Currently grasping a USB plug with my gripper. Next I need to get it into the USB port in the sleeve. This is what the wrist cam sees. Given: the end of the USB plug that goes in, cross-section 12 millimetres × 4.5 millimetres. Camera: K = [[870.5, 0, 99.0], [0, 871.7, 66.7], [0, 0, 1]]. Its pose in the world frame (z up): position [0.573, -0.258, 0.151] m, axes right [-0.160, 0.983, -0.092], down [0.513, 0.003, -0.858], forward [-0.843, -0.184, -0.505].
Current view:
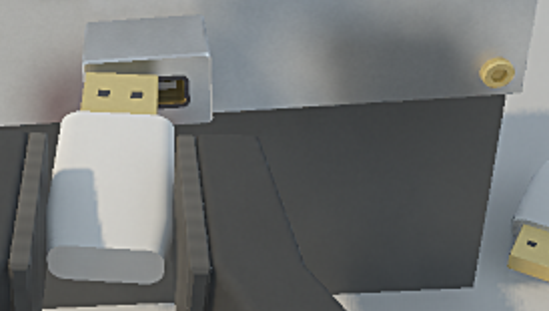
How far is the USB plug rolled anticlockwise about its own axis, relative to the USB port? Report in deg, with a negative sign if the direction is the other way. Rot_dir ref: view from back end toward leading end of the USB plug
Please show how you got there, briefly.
Across its leading end, its midline runs from x=86, y=82 to x=158, y=85
Matched to the USB port, that would run from x=86, y=85 to x=158, y=82
So it's rolled about 6° clockwise
=> -6
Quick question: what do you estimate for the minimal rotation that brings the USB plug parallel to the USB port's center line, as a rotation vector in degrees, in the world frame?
[1, -5, 3]
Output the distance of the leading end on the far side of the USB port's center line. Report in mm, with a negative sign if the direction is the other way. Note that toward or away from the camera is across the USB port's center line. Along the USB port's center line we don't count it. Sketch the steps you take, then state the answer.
Leading end at x=121, y=84, USB port at x=148, y=93
Gap along the axis ≈ 2.6 mm
Pushed straight in, it lands at x=121, y=76
Its miss has a component of 18.2 px nearer to the camera
Scale that way ≈ 5.01 px/mm
Offset = 18.2 / 5.01 = 3.6 mm
=> -3.6
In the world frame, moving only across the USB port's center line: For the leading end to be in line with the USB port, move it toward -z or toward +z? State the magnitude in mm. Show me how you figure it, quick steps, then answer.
Move to the right ≈ 4.4 mm, along [-0.14, 0.99, -0.05]
Move further from the camera ≈ 3.6 mm, along [0.01, -0.05, -1.00]
z: 4.4 × -0.05 + 3.6 × -1.0 = -3.8 mm
=> -z, 3.8 mm
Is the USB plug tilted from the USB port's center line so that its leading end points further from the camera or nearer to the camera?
Nearer
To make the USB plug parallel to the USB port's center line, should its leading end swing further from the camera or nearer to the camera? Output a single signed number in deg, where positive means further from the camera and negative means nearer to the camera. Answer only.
+5
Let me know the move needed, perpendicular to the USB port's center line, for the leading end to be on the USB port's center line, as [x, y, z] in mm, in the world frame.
[-0.6, 4.2, -3.9]
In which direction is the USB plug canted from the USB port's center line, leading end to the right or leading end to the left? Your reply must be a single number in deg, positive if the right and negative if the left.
+3
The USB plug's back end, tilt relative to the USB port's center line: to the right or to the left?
Left
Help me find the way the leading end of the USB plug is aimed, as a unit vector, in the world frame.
[-0.99, -0.08, 0.09]
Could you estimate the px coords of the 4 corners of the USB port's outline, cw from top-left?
x=111, y=84, x=183, y=79, x=185, y=103, x=113, y=107
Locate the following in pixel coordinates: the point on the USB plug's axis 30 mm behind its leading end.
x=110, y=214
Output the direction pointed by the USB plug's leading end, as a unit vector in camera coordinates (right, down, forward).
[0.08, -0.59, 0.81]
